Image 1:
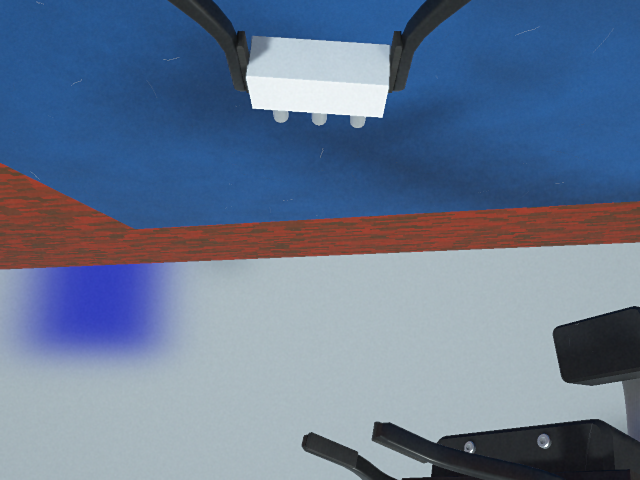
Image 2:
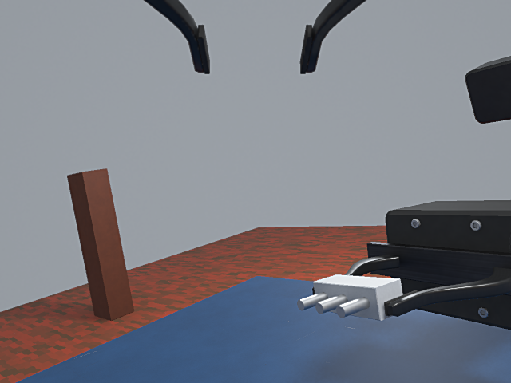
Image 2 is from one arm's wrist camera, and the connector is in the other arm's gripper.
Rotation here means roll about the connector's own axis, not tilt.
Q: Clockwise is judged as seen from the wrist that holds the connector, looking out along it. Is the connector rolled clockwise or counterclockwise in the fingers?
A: Clockwise
